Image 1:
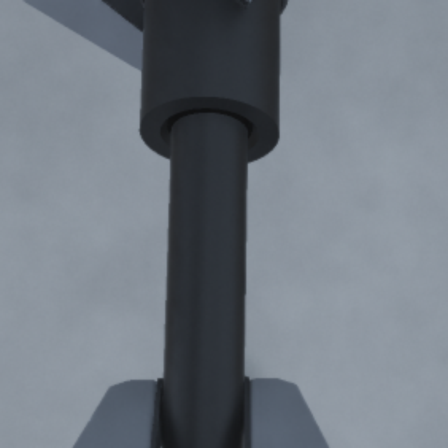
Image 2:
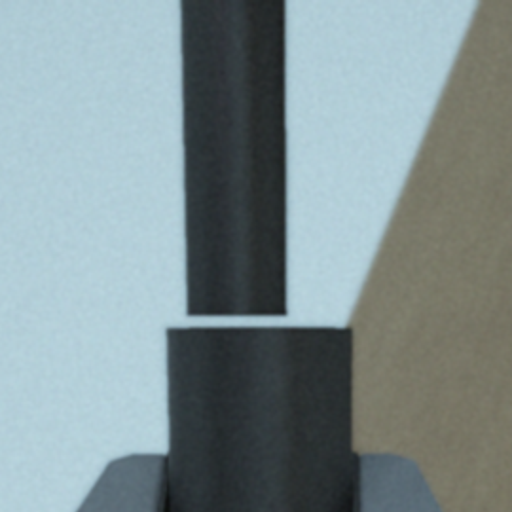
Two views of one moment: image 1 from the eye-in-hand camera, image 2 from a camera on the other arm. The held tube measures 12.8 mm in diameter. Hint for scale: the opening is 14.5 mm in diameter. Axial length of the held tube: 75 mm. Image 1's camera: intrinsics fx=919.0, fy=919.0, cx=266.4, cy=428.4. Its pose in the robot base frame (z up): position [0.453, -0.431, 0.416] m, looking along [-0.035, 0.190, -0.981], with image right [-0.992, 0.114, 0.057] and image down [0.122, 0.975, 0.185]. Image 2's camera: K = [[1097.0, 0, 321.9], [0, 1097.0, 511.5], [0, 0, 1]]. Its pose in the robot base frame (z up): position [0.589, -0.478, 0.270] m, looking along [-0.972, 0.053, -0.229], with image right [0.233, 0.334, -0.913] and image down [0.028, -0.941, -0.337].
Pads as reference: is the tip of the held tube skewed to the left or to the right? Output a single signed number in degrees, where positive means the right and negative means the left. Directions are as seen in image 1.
1

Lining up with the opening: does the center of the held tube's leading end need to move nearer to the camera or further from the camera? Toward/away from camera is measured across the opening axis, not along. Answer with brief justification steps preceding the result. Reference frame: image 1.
Image 1: tip at [209, 133], opening at [209, 134]
Image 2: tip at [237, 316], opening at [259, 326]
Let g be the gap along the axis, d the offset away from image 1's camera, and s the offset to the right in image 1
s ≈ 0.0 mm
In image 1 it looks -0.3 mm out along the axis: 0.88 g + 0.48 d = -0.3
In image 2 it looks -2.8 mm across the axis (right is positive): 0.99 d - 0.12 s = -2.8
Solving: g = 1.2 mm, d = -2.8 mm
=> further

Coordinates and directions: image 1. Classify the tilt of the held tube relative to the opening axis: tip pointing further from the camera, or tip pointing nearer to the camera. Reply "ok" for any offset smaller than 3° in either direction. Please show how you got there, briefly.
If it were straight, the held tube would be seen about 61° from end-on
It's seen about 61° from end-on
Its rear end leans 61 - 61 = 0°
=> ok
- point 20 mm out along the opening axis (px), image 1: [207, 245]
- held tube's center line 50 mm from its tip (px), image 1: [202, 427]
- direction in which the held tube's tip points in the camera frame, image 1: [0.01, -0.98, 0.19]
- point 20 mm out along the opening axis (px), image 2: [258, 163]
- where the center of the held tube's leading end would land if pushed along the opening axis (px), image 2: [237, 326]
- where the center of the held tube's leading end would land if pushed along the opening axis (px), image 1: [210, 126]
